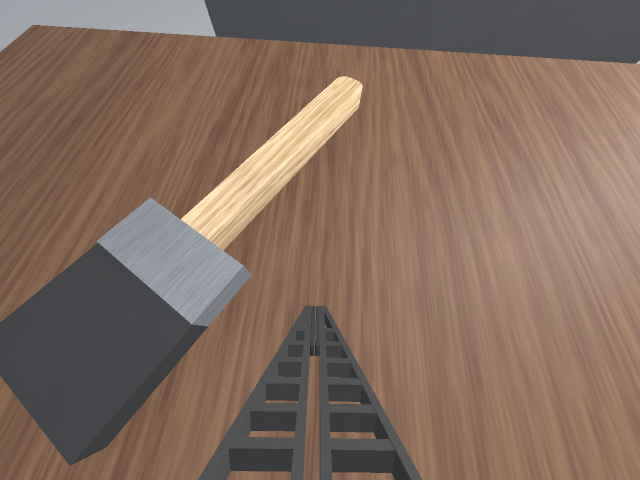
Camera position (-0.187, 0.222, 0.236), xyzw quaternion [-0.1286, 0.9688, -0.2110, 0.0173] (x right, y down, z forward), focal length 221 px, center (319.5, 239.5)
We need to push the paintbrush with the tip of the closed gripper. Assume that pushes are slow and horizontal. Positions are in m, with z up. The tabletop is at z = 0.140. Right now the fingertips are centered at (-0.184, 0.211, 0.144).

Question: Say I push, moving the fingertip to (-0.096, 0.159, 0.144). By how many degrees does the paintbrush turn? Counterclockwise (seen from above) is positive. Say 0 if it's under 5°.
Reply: 23

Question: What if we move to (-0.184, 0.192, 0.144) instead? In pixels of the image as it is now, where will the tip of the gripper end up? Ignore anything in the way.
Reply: (327, 266)
